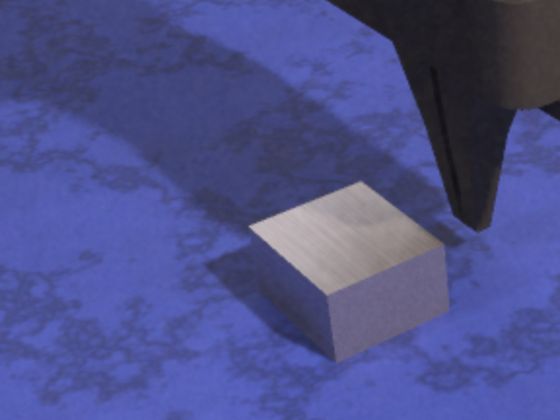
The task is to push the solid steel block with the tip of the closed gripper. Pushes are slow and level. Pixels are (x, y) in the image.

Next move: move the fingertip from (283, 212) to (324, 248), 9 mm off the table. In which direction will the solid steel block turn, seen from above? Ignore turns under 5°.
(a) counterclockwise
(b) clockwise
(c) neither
c
